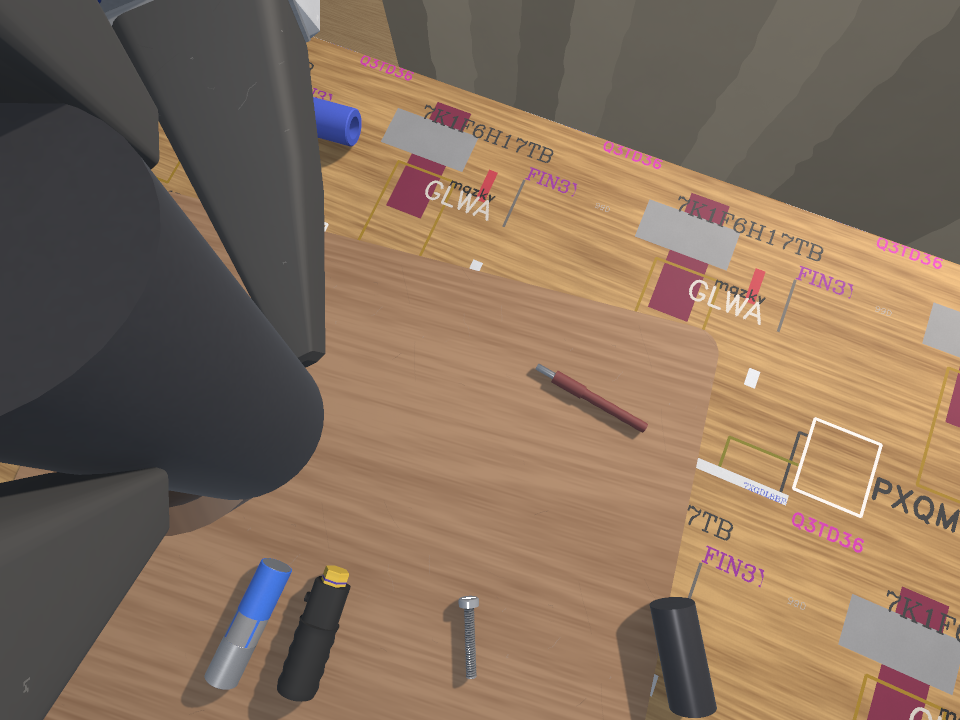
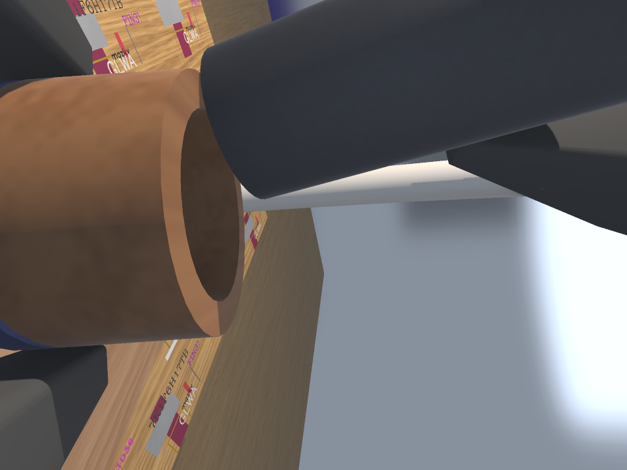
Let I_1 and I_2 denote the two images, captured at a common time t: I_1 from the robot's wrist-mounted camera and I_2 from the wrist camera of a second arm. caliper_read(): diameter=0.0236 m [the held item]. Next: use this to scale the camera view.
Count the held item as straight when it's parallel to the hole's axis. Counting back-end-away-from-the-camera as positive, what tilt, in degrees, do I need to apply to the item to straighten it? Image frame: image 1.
4 degrees
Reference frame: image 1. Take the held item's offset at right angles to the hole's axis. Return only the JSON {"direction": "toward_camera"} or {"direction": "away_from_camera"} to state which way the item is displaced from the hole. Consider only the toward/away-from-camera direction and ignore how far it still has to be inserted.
{"direction": "toward_camera"}
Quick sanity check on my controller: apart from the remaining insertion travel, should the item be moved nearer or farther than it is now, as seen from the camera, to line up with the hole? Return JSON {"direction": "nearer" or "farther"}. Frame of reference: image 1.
{"direction": "farther"}
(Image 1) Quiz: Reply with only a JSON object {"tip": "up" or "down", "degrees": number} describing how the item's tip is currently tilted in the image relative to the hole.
{"tip": "down", "degrees": 16}
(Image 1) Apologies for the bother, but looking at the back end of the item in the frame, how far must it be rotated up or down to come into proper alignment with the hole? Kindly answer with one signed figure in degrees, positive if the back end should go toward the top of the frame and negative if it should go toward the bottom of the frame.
-16°
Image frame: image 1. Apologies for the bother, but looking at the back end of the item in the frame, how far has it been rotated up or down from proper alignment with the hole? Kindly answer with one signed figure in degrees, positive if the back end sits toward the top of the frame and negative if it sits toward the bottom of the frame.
+16°
